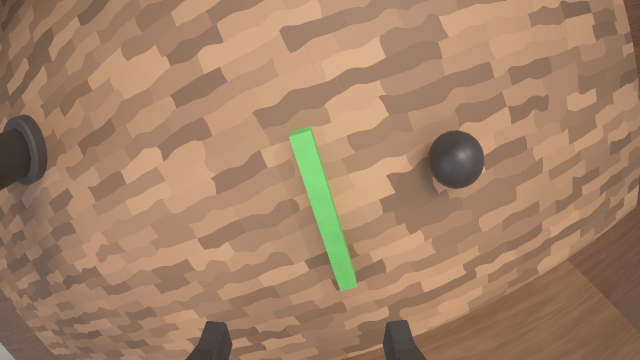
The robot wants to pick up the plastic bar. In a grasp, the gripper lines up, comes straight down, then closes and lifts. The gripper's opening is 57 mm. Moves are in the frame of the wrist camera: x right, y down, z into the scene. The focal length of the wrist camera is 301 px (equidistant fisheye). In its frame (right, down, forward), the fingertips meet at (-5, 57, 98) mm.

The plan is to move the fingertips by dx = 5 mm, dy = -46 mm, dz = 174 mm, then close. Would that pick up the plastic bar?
Yes.

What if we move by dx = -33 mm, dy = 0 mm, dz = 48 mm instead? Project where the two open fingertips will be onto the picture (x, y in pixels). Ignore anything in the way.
(196, 285) and (300, 289)

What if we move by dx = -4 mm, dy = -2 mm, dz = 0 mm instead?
(219, 327) and (373, 328)

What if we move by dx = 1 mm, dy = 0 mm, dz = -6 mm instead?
(228, 341) and (390, 340)

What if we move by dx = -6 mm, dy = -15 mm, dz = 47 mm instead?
(241, 263) and (353, 262)
